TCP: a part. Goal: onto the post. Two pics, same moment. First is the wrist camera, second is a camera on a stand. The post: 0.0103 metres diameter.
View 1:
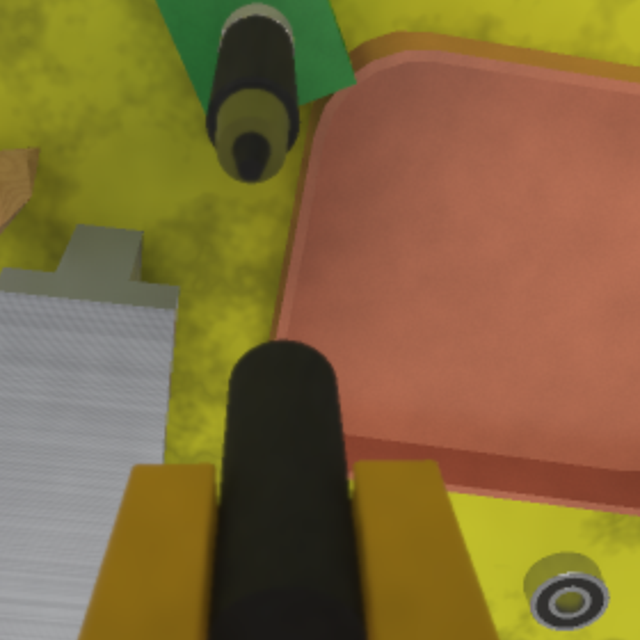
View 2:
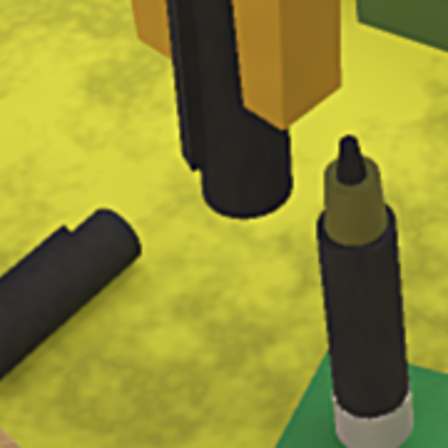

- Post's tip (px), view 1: (250, 170)
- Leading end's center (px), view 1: (283, 387)
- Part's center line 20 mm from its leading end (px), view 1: (284, 480)
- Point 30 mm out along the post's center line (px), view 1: (245, 276)
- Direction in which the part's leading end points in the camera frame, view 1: [0.00, -0.42, 0.91]
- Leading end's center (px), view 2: (247, 188)
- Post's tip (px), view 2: (348, 141)
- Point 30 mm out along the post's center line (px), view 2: (335, 3)
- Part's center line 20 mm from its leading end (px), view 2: (240, 90)
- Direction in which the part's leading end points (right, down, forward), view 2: [-0.04, 0.80, 0.60]
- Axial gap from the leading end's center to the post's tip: 11.7 mm
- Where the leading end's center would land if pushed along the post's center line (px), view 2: (254, 241)
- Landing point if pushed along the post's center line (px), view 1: (282, 340)
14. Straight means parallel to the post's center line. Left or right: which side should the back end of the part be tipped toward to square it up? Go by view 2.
Left
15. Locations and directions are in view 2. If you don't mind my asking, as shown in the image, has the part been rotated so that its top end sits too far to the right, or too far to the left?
Its top end sits 2° too far to the right.
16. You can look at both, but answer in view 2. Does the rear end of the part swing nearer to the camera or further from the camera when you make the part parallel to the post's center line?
Nearer
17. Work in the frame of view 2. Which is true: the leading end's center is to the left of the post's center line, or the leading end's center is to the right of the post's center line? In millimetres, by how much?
16.2 mm left
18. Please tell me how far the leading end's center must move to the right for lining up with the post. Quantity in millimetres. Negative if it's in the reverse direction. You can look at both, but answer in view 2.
16.2
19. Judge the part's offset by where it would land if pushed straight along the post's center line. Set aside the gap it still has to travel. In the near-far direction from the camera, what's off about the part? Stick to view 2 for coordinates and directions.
It's too near the camera.
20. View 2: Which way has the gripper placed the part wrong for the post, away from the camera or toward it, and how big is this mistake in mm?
Toward the camera, 18.8 mm.
